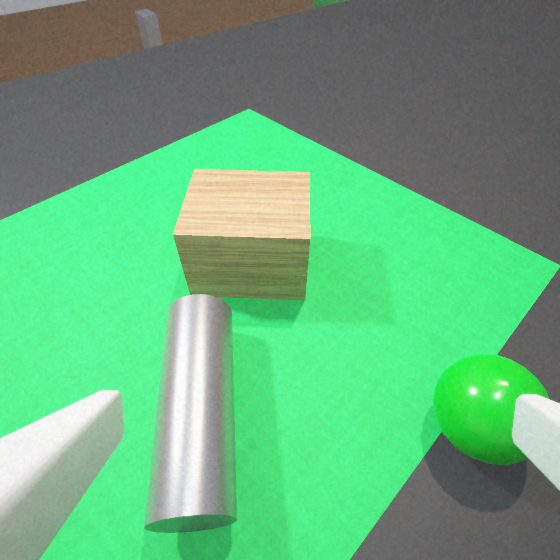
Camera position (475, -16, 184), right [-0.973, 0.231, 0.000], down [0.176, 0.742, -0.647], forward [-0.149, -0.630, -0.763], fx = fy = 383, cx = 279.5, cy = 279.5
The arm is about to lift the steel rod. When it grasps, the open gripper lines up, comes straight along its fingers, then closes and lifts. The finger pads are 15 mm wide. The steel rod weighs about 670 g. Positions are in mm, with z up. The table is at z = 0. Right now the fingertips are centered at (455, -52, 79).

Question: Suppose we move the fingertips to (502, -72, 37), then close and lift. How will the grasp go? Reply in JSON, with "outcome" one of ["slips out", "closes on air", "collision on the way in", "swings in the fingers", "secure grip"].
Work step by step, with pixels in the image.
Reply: Open fingertips: (31, 434) and (319, 437)
Their height above the table: 37 mm
Way in: clear.
The fingers overlap it by 4 mm from their tips.
They meet a corner or a slope.
That's too steep for friction to hold.
Answer: {"outcome": "slips out"}

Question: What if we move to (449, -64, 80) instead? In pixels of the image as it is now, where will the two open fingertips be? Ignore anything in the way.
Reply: (144, 371) and (509, 375)

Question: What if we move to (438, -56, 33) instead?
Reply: (207, 441) and (491, 444)
